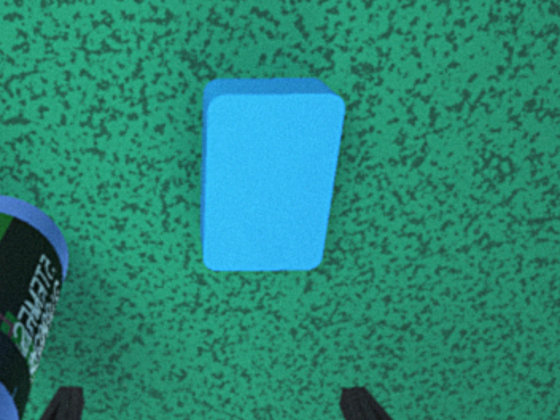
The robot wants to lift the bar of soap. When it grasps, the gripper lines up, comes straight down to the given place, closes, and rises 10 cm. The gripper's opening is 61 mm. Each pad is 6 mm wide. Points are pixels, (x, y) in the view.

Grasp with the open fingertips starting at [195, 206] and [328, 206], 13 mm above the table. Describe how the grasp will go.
It's held firmly, and lifts cleanly.
